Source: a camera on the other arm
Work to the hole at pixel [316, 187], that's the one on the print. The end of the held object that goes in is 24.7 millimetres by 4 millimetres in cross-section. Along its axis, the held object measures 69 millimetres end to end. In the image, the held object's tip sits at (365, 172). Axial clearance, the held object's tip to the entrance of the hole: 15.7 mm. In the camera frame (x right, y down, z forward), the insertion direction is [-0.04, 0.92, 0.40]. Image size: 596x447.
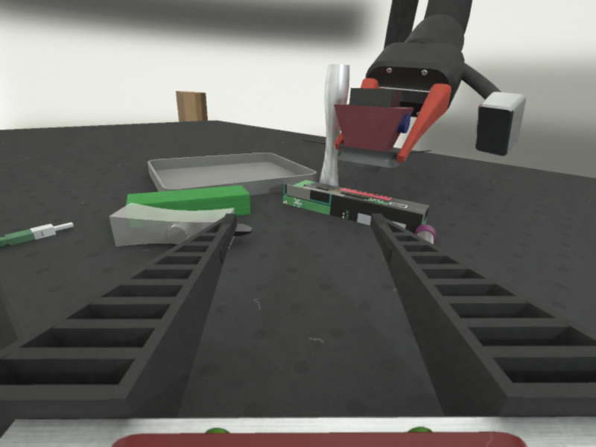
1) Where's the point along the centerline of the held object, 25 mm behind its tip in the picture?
(369, 144)

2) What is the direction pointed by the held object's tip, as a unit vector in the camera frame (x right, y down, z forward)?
[-0.04, 0.92, 0.40]

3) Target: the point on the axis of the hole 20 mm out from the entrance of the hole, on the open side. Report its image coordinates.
(317, 166)

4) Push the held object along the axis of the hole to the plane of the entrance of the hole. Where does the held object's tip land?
(363, 188)

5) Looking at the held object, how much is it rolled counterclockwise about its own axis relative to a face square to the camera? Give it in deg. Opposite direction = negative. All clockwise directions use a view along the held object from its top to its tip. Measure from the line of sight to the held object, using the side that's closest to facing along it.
-19

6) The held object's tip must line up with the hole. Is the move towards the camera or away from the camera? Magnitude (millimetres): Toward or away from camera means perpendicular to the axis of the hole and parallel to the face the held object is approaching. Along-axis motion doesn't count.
Hard to tell from this view: probably between 11.0 mm towards and 2.0 mm away. I'd look again from closer, or from another side.

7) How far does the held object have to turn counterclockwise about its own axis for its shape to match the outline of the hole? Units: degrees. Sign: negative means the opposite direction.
0

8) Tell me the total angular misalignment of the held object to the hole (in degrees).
0
